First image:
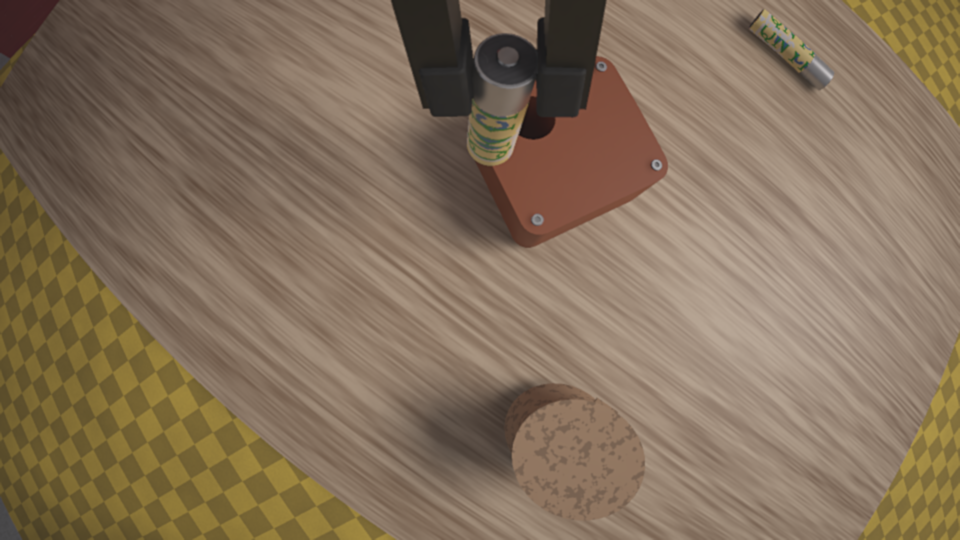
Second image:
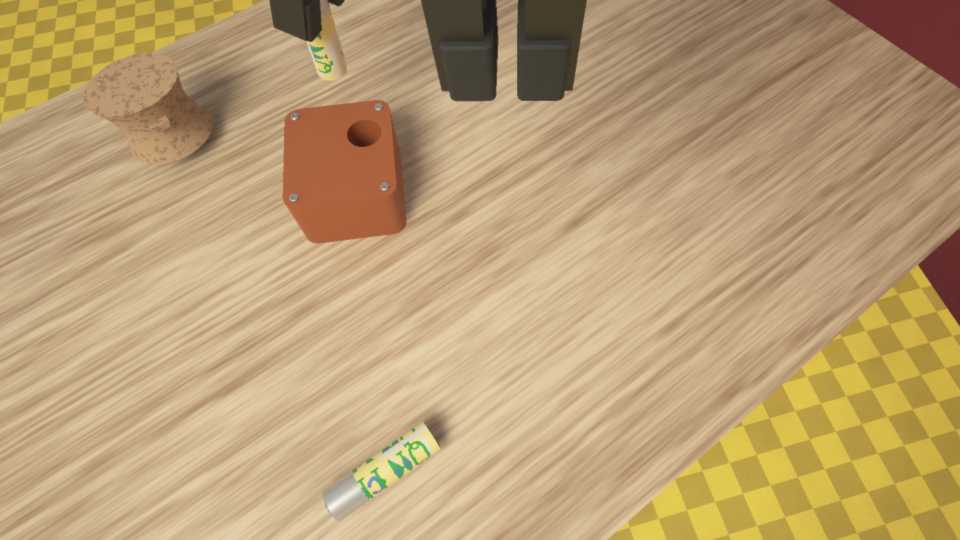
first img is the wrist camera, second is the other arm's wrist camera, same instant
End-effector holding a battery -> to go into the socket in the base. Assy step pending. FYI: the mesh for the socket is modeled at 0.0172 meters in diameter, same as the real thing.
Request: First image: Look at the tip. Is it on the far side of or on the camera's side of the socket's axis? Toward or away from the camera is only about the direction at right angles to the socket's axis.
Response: Camera's side
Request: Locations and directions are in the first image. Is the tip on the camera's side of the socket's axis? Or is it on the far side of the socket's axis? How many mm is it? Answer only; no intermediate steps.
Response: Camera's side, 21 mm
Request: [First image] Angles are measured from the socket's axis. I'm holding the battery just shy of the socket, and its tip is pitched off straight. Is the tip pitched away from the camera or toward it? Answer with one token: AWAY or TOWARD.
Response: TOWARD
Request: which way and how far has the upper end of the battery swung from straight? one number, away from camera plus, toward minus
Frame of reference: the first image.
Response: +3°
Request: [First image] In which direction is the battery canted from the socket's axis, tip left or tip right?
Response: Left
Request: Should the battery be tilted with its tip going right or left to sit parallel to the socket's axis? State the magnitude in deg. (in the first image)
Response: Right, 2°
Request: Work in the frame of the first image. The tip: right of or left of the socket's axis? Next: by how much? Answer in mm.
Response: Left, 12 mm
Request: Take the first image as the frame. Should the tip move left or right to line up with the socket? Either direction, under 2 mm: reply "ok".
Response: Right
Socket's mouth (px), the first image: (532, 117)
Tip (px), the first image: (490, 144)
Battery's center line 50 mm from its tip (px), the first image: (507, 58)
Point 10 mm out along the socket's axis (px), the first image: (535, 106)
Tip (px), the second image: (332, 69)
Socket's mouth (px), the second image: (364, 133)
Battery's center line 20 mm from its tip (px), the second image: (321, 36)
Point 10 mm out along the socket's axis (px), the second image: (359, 119)
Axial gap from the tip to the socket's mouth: 22 mm
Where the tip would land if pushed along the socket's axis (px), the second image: (343, 101)
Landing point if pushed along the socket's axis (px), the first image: (488, 164)
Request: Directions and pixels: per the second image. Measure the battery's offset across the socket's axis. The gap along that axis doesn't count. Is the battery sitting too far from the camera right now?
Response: Yes
